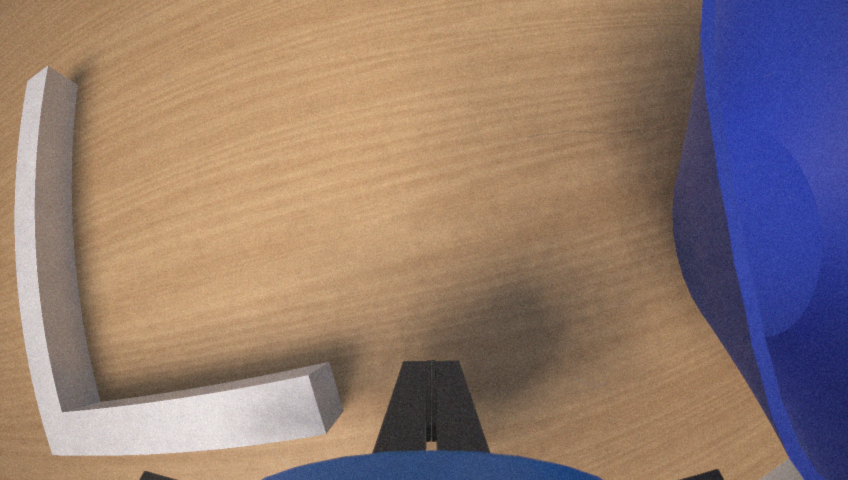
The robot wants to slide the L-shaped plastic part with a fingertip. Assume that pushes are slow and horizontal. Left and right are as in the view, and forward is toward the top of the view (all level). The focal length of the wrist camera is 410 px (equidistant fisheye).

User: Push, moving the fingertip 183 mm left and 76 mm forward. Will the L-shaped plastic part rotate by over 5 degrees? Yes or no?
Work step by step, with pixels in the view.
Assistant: The push goes from [431, 367] to [31, 155].
In the view, it goes mostly left.
The center of mass is at [84, 306].
The push's line passes above the center of mass.
Pushing left, above the center of mass, turns it counterclockwise.
Answer: Yes

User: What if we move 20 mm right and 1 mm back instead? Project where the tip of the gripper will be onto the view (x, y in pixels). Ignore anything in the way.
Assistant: [500, 369]

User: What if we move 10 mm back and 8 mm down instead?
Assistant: [431, 396]

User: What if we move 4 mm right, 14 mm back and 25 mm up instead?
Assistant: [447, 446]

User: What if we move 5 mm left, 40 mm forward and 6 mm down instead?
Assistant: [414, 230]

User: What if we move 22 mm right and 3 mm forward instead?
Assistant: [508, 355]

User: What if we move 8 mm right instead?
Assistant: [461, 367]
